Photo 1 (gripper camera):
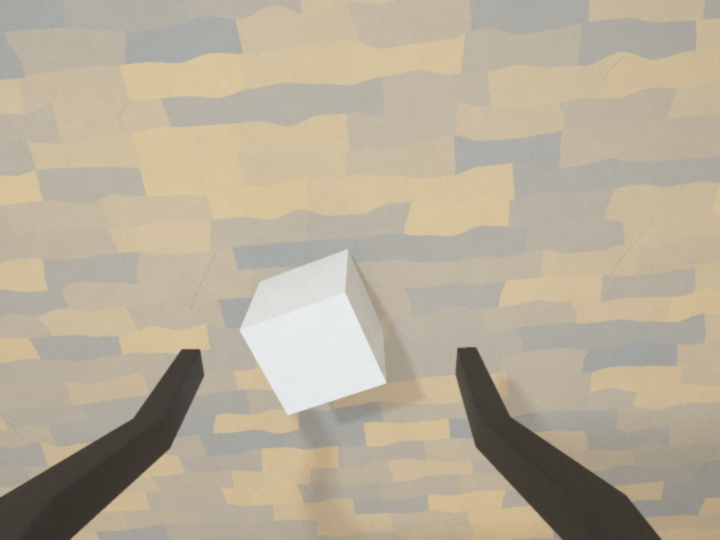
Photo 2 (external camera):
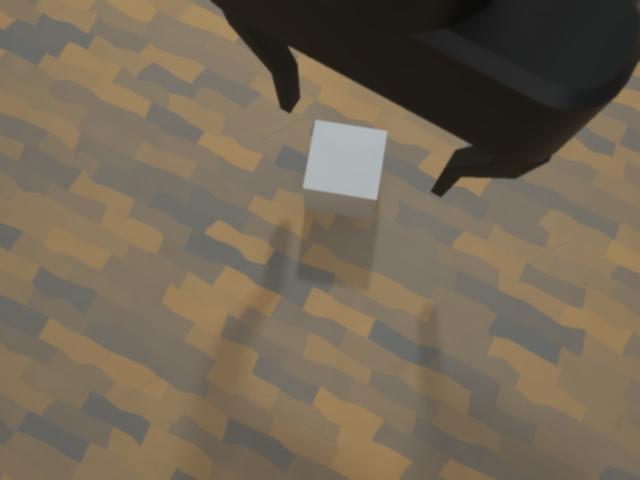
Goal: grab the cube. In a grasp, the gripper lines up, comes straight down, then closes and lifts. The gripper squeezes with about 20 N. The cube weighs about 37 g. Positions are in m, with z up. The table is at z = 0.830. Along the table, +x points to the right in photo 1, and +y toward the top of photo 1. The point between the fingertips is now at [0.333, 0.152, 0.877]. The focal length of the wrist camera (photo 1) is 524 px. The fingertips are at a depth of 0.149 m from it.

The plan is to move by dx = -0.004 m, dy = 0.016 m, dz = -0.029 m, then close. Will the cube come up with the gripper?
No.
